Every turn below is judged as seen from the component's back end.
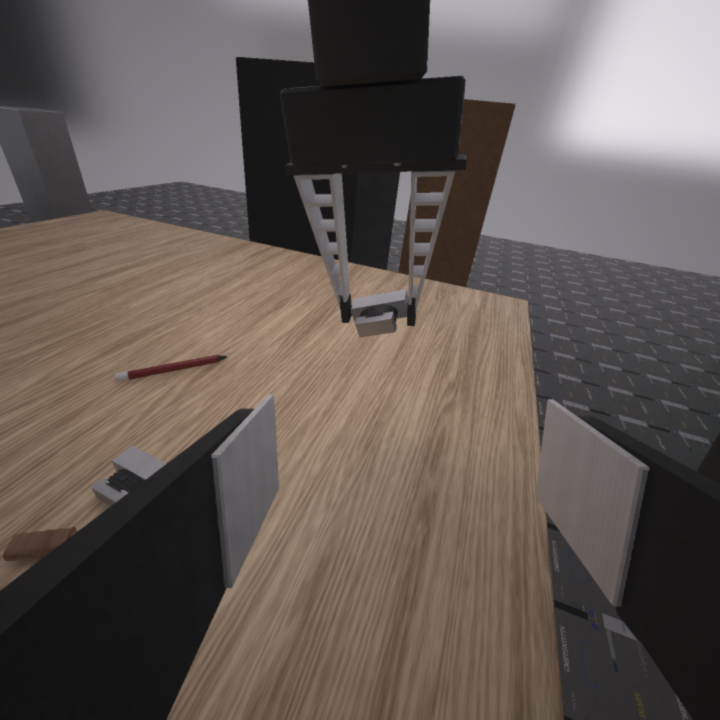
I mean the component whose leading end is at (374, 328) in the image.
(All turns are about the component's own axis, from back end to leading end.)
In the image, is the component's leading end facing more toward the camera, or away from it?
toward

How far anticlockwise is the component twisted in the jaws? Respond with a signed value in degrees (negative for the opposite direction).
-13
